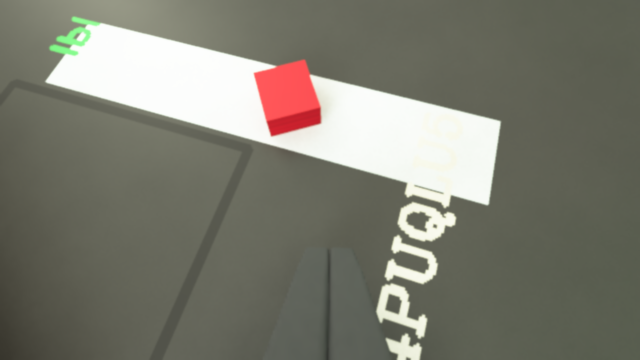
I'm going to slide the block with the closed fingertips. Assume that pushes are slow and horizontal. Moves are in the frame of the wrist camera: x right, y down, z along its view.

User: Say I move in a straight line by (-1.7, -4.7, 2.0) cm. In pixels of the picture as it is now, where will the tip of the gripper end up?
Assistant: (282, 117)

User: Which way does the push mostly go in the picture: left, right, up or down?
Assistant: up

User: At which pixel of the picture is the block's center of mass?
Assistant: (287, 98)

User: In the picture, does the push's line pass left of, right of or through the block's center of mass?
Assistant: Left of it

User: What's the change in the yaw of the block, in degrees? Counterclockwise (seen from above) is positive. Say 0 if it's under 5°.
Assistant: -18
